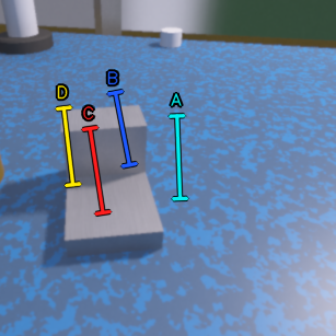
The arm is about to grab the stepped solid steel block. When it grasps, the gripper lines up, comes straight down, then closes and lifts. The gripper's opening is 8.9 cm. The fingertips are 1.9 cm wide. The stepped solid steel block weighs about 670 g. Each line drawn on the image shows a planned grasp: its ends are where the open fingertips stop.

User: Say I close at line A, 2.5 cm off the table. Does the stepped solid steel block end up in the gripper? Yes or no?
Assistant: No
